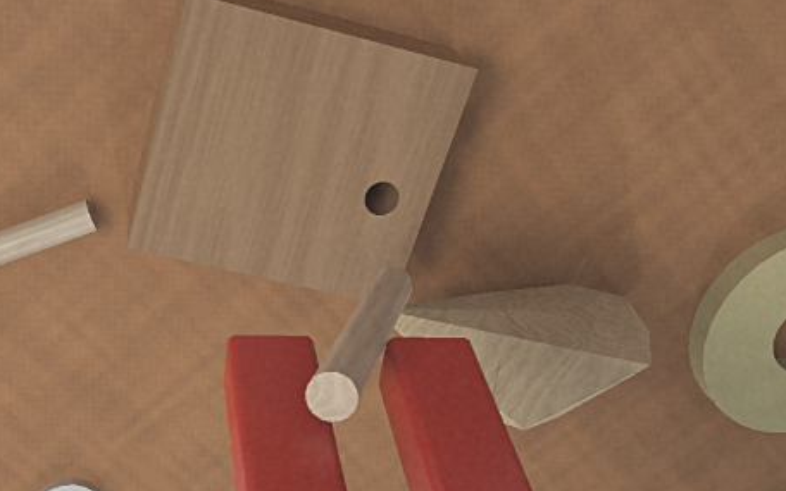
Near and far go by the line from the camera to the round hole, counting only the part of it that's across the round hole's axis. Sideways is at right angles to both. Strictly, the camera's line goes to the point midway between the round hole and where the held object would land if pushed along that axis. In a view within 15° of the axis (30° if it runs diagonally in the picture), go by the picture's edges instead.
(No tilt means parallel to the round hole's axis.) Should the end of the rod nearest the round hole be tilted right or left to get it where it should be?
left
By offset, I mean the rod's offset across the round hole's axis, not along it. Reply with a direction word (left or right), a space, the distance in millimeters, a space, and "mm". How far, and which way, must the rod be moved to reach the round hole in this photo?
right 6.1 mm
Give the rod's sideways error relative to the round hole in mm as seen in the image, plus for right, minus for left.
-6.1 mm
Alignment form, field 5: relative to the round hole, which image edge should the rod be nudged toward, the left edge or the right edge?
Right edge
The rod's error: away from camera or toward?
Away from the camera.
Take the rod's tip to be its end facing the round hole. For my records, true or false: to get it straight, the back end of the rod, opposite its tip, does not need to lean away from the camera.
False
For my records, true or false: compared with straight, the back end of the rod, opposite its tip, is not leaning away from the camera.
True
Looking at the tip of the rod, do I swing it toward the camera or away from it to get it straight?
Toward
